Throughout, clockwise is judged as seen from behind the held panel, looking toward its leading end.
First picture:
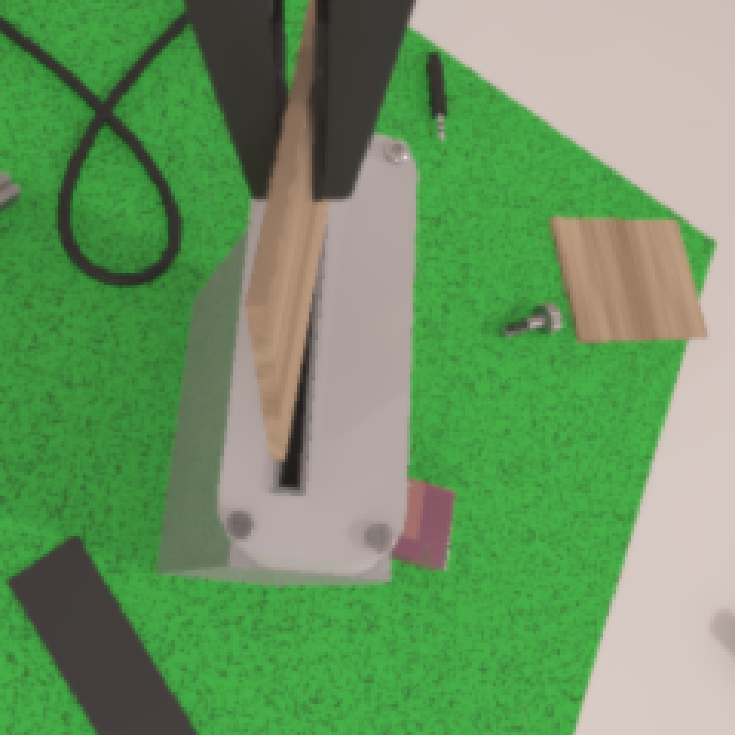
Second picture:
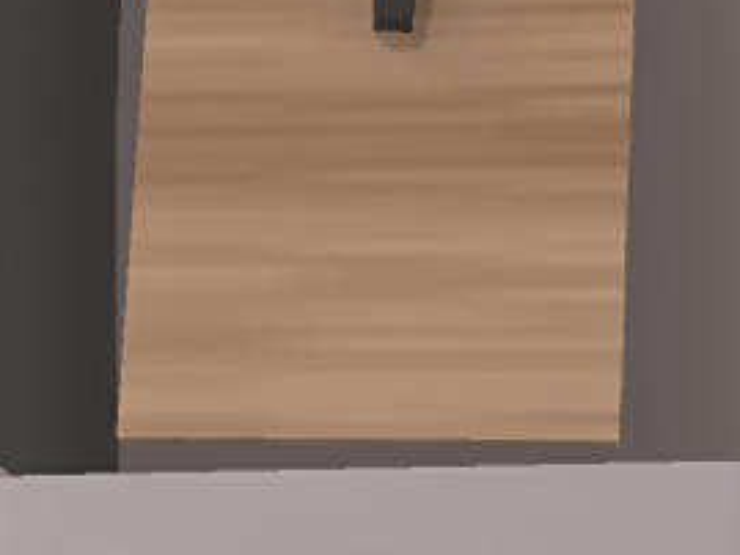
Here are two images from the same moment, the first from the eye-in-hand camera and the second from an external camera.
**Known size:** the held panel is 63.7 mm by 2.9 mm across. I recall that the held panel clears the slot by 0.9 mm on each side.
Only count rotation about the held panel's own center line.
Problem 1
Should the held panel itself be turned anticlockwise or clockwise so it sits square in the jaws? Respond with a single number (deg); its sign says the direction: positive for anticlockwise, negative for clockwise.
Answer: 10
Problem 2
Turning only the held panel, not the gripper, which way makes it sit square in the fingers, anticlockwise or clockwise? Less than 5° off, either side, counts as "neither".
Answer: anticlockwise
